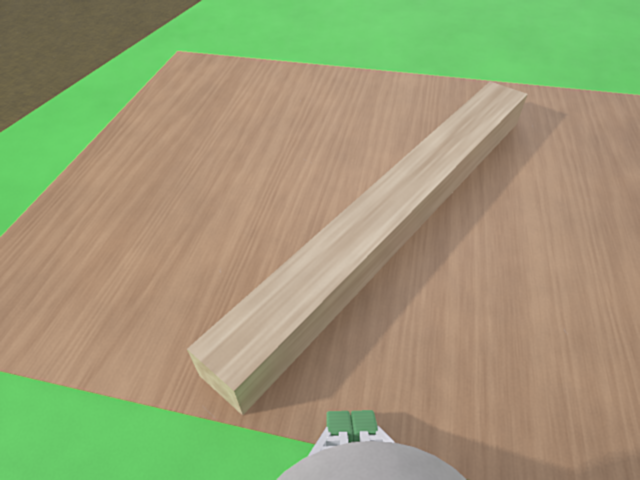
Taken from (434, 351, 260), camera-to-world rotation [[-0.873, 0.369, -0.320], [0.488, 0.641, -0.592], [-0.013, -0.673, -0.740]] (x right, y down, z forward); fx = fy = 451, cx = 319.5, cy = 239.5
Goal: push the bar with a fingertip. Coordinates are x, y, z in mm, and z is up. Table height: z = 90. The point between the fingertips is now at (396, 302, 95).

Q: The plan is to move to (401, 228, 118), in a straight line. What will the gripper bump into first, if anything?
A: The bar

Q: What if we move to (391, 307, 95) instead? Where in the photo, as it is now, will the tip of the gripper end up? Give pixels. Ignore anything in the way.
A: (370, 425)

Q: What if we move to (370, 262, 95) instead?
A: (355, 309)

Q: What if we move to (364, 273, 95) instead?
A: (380, 322)
